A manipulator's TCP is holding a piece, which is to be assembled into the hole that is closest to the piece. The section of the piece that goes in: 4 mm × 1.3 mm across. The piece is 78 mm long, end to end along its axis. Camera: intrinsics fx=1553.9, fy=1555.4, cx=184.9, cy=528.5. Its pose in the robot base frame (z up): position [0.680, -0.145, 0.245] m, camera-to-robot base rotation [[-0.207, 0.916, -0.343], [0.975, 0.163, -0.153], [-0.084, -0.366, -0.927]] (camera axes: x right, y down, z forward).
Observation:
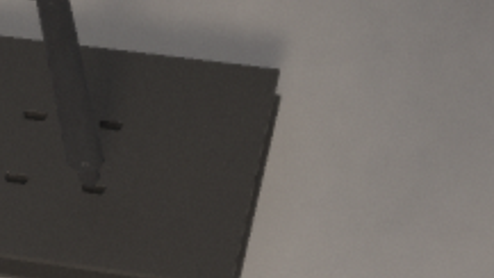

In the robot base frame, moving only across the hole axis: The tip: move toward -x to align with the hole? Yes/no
yes

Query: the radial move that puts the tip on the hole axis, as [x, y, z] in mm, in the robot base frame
[-1.0, 0.0, 0.0]

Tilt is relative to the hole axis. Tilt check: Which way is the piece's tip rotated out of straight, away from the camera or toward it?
The tip is rotated 2° toward the camera.

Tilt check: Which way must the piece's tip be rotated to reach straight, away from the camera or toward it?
The tip must be rotated 2° away from the camera.

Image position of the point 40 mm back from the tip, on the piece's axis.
(58, 28)

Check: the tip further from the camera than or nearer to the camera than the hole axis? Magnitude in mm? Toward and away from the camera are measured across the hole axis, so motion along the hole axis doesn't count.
nearer, 0.9 mm

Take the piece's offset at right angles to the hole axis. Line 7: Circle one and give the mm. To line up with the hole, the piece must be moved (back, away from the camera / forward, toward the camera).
Back, away from the camera, 0.9 mm

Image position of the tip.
(90, 185)

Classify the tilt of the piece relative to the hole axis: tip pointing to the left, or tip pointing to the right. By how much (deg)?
left, 1°

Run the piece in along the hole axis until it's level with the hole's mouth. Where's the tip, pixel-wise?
(92, 193)

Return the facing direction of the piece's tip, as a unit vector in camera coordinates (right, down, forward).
[0.07, 0.41, 0.91]

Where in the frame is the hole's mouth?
(93, 188)

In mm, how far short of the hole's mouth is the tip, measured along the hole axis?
2.5 mm

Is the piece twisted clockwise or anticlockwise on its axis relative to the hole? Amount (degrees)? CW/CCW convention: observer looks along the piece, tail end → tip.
Unclear from this view: somewhere between 6° clockwise and 23° anticlockwise. A closer look or another angle would help.

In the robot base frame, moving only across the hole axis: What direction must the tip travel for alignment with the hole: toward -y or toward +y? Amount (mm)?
0.0 mm

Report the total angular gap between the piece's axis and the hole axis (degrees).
3°
